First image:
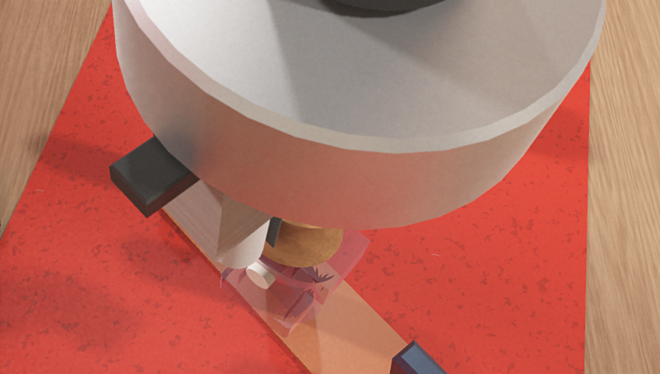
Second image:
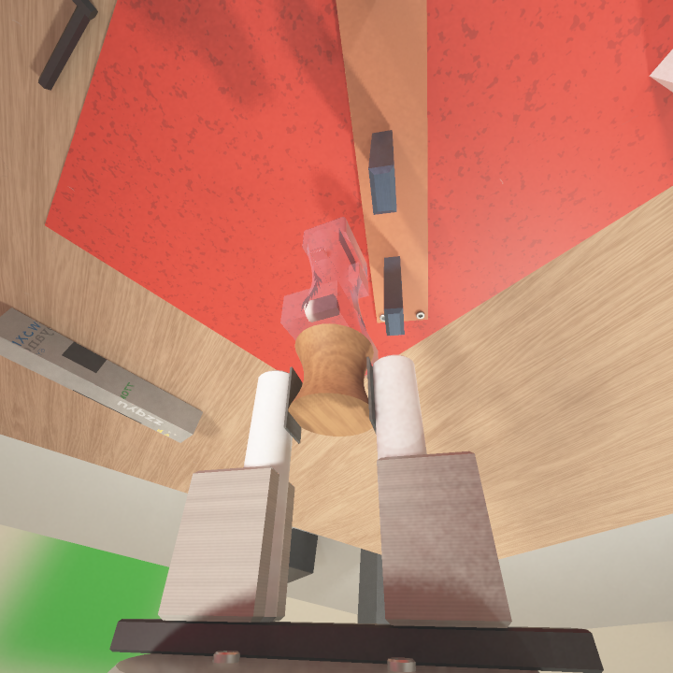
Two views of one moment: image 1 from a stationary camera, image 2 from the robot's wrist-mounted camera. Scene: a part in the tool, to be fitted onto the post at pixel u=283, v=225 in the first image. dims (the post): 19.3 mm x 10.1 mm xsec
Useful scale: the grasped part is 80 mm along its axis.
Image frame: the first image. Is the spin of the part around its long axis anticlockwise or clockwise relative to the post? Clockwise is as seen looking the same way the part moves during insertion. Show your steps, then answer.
Across its leading end, its midline runs from [236, 266] to [303, 318]
Matched to the post, that would run from [243, 260] to [296, 324]
So it's rolled about 13° anticlockwise
So: anticlockwise
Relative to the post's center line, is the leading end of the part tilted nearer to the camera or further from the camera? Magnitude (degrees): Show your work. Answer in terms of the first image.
Leading end at [269, 291]
50 mm back along its center line: [287, 228]
If it were straight, that would be at [260, 211]
The difference has a component of 17.2 px nearer to the camera
At about 2.98 px/mm, that's 17.2 / 2.98 = 5.8 mm
Its rear end leans asin(5.8 / 50) = 7° that way, so its leading end points further from the camera
So: 7 degrees further
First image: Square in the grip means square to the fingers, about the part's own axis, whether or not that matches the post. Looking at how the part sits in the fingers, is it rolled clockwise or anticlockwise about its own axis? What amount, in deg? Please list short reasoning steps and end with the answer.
Across its leading end, its midline runs from [236, 266] to [303, 318]
Square in the fingers, that would run from [241, 262] to [298, 322]
So it's rolled about 9° anticlockwise
So: 9 degrees anticlockwise
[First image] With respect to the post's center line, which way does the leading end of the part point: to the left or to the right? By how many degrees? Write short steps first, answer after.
Leading end at [269, 291]
50 mm back along its center line: [287, 228]
If it were straight, that would be at [260, 211]
The difference has a component of 25.9 px to the right
At about 3.52 px/mm, that's 25.9 / 3.52 = 7.4 mm
Its rear end leans asin(7.4 / 50) = 9° that way, so its leading end points to the left
So: 9 degrees left
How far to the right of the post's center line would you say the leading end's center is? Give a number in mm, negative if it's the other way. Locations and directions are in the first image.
-7.1
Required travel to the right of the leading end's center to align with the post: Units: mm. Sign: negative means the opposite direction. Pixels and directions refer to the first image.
7.1
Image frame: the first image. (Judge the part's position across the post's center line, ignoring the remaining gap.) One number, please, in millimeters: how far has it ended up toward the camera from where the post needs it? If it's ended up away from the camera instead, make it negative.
+28.8 mm
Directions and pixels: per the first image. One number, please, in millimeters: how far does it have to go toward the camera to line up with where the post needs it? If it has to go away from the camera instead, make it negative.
-28.8 mm
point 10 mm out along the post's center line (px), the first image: [282, 210]
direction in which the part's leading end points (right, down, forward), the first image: [-0.16, 0.47, 0.87]
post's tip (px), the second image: [383, 192]
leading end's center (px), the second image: [336, 248]
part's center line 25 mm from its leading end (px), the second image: [335, 288]
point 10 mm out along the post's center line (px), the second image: [383, 203]
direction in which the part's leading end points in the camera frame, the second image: [0.01, -0.79, 0.61]
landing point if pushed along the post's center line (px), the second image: [337, 242]
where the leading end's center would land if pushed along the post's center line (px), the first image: [270, 299]
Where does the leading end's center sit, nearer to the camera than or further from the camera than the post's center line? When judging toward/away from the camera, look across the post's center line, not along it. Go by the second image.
further
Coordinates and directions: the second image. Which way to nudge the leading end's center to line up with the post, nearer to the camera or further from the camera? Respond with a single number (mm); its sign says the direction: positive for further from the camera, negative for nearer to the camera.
-24.5
